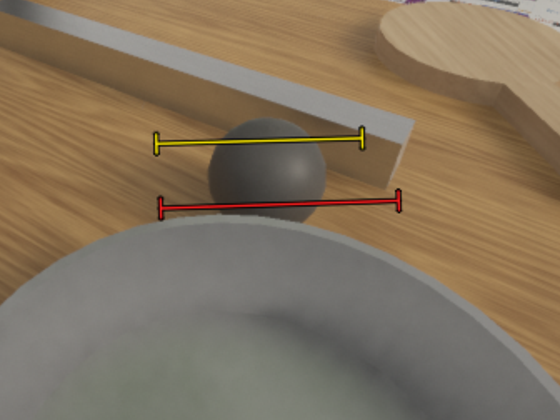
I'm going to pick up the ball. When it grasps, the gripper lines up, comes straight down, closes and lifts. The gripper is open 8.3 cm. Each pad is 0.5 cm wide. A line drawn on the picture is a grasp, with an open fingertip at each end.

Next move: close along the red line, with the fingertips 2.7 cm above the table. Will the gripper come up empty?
Yes
